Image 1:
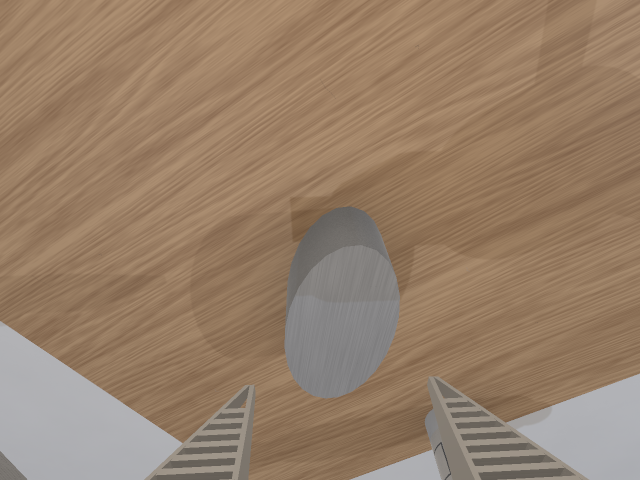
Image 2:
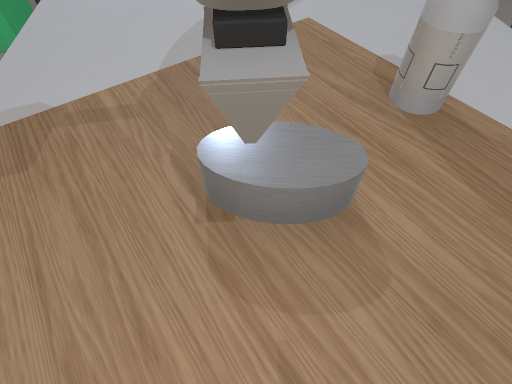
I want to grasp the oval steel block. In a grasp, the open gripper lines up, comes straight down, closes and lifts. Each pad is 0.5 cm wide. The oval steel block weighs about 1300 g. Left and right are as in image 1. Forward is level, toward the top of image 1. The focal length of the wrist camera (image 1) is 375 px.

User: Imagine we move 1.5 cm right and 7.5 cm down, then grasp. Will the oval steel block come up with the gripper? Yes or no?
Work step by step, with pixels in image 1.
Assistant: Open fingertips: [297, 267] and [415, 263]
Their height above the table: 0.8 cm
Way in: a finger hits the oval steel block at [294, 307].
Answer: No

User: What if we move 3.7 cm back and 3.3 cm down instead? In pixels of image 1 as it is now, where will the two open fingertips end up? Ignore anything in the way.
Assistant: [269, 379] and [397, 373]

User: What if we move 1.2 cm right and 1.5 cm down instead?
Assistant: [288, 355] and [445, 348]
